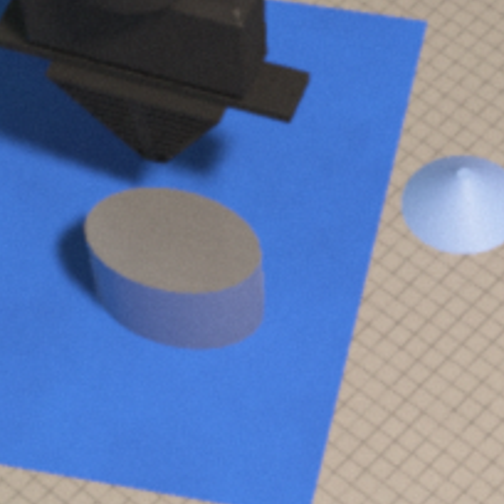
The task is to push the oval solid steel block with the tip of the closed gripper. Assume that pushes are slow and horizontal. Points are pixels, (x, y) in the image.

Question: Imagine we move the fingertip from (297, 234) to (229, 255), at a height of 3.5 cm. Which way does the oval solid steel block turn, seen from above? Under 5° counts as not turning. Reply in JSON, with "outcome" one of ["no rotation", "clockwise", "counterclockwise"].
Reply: {"outcome": "clockwise"}
